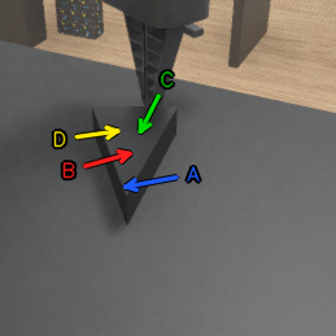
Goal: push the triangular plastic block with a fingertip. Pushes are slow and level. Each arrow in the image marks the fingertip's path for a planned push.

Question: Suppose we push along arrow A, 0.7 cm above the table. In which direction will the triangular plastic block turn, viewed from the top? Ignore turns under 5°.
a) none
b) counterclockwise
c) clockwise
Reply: c

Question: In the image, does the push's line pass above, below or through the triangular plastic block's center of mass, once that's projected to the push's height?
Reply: Below it

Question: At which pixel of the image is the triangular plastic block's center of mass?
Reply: [132, 145]

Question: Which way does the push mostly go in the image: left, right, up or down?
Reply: left

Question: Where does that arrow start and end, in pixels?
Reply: From [176, 177] to [125, 186]
